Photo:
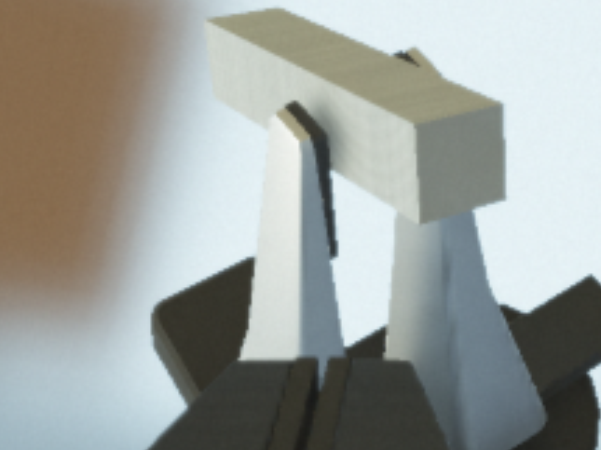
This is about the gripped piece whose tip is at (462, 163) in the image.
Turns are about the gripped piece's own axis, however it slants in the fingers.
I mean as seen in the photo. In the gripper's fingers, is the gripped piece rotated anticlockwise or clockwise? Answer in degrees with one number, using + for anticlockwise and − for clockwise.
-13
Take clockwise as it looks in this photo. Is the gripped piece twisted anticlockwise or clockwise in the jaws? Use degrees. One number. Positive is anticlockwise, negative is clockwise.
-13
